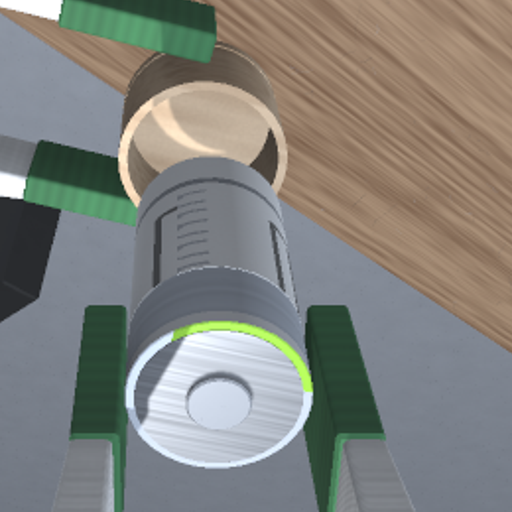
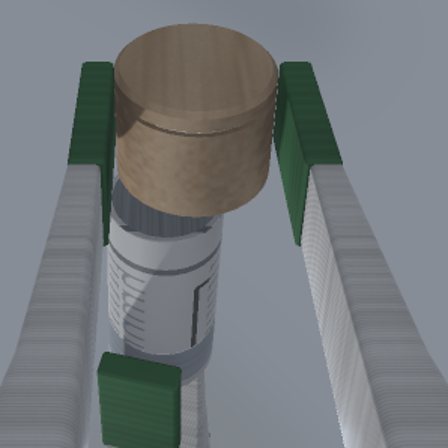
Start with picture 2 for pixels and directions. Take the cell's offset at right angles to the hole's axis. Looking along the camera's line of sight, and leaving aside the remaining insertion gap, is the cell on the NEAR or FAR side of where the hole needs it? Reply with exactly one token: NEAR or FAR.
FAR
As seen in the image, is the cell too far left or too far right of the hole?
Too far left
